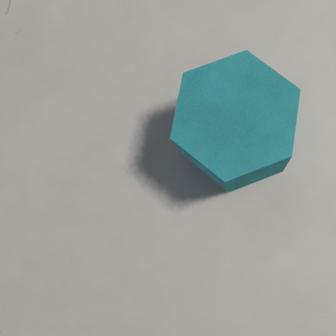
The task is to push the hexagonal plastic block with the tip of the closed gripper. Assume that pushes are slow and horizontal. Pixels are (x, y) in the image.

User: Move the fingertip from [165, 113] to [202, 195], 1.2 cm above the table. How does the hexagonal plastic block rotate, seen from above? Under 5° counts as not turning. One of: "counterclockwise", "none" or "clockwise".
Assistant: counterclockwise

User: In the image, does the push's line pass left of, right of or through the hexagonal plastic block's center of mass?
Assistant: Left of it

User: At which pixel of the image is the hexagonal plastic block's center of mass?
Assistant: [237, 126]
